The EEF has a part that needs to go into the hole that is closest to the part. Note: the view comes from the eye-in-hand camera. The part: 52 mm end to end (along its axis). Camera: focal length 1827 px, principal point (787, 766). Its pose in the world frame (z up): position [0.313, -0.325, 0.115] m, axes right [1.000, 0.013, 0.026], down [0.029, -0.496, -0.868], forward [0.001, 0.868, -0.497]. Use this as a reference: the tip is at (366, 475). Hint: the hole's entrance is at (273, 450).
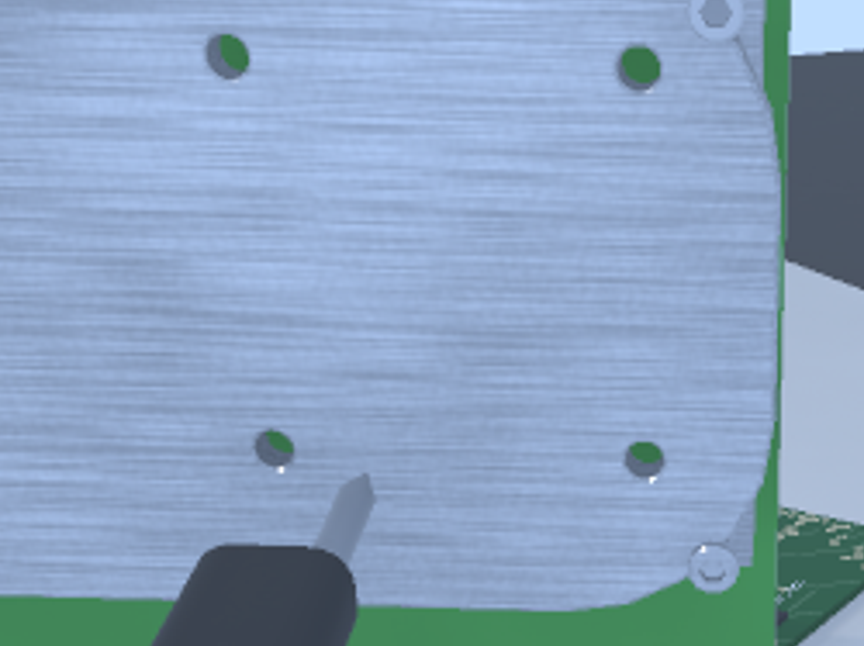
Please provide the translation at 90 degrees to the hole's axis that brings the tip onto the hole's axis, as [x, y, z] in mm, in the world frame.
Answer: [-9.4, 0.0, 0.4]

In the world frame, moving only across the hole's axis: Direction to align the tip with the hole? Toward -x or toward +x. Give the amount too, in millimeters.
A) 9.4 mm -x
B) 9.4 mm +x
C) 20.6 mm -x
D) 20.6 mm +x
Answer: A

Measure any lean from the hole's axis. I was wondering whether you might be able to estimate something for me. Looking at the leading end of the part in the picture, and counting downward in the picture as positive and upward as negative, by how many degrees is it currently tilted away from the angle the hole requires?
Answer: -3.7°

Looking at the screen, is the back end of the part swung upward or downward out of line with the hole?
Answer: downward

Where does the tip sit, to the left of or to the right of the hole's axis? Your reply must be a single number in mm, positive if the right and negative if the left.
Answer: 9.4

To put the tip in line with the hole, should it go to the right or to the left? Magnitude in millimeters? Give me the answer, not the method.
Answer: 9.4 mm left

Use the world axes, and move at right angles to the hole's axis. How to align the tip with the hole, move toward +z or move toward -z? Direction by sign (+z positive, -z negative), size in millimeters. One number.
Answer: 0.4

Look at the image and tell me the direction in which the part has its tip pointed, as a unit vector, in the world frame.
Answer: [-0.02, 1.00, 0.06]

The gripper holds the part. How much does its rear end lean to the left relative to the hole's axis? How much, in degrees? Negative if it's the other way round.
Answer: -1.3

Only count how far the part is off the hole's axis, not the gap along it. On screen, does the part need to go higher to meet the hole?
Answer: Yes

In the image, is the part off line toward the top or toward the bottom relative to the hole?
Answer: Toward the bottom
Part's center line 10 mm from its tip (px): (344, 524)
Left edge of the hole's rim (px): (254, 450)
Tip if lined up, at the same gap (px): (260, 467)
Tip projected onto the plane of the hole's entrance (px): (376, 457)
